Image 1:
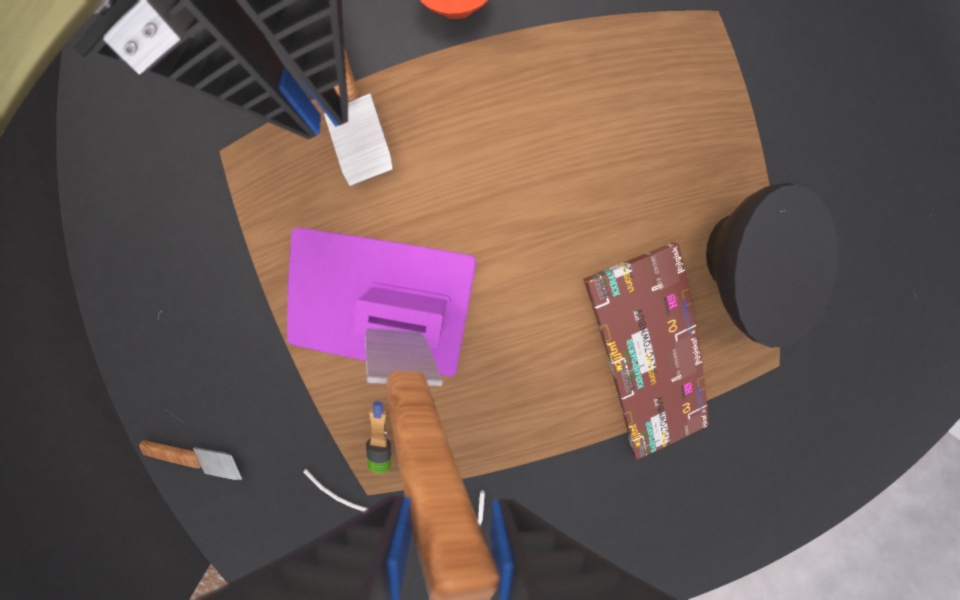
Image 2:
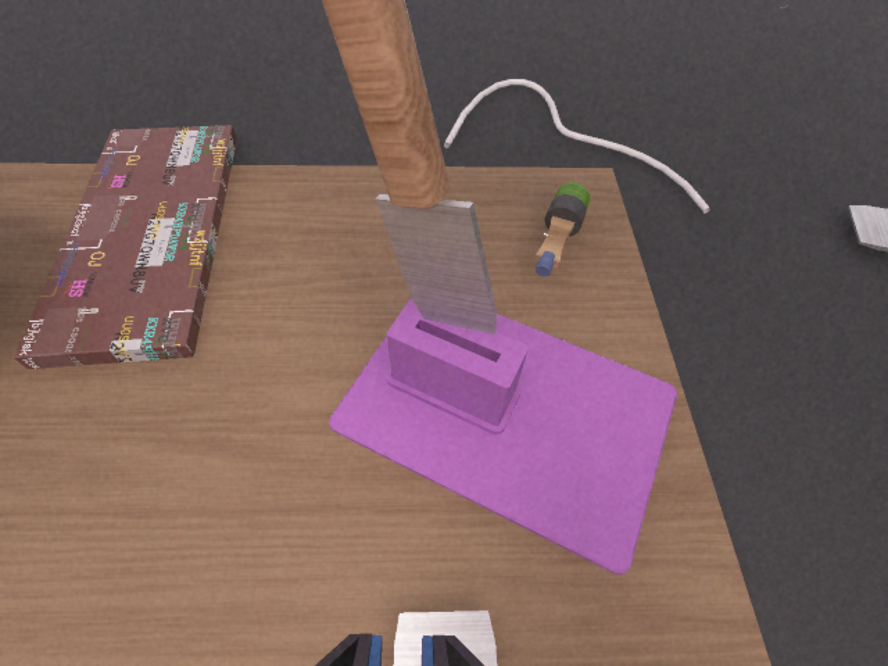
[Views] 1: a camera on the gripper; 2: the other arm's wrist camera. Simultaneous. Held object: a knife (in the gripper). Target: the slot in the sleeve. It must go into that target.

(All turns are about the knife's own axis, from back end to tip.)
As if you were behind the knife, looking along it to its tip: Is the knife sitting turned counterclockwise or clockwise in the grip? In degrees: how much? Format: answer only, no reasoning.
clockwise, 8.6°
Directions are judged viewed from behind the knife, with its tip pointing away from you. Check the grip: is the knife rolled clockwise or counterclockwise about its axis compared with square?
clockwise
